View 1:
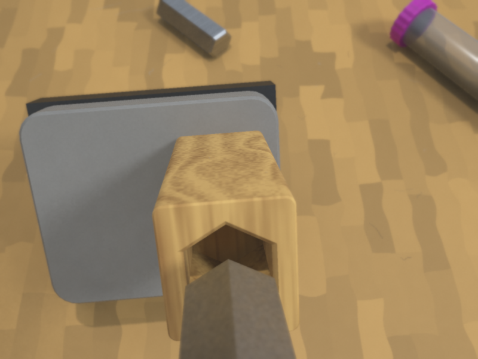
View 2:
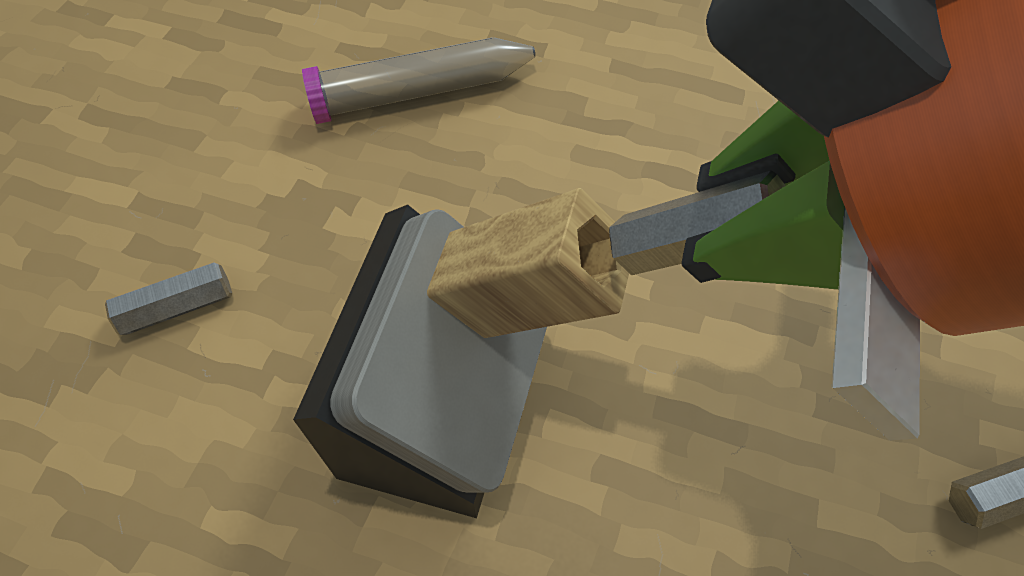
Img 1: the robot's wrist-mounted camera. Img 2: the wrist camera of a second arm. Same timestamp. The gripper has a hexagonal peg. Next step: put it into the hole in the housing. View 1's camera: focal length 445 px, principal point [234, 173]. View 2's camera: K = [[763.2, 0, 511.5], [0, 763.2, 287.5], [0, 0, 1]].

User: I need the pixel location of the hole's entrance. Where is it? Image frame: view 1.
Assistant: [229, 272]
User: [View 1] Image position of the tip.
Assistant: [231, 300]
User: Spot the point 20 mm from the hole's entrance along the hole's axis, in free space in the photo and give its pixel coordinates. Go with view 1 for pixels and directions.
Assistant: [234, 342]
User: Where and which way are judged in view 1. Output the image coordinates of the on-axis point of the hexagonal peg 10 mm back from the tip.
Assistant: [234, 337]
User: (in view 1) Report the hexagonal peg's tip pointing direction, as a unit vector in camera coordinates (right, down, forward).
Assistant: [-0.06, -0.30, 0.95]
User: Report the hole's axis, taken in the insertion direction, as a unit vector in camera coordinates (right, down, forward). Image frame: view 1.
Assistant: [-0.05, -0.30, 0.95]
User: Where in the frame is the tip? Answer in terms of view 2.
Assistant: [624, 245]
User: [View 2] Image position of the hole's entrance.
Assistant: [599, 250]
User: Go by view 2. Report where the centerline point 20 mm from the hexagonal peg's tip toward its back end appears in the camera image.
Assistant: [685, 229]
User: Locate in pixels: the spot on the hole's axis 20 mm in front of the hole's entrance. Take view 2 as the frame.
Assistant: [657, 235]
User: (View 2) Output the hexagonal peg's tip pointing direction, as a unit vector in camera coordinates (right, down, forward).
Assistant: [-0.71, 0.18, 0.68]
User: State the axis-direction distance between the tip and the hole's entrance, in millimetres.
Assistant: 8.4
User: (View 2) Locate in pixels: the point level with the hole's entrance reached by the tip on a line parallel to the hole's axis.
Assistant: [600, 251]
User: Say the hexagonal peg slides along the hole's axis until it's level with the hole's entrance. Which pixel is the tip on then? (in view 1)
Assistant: [229, 275]
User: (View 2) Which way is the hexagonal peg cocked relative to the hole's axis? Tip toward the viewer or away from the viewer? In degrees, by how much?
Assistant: 0.3° toward
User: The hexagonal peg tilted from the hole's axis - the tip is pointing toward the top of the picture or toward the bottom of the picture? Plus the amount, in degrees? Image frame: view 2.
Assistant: 0.3° down
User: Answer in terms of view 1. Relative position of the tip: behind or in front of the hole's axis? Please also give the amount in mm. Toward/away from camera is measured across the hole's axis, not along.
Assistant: 0.6 mm behind
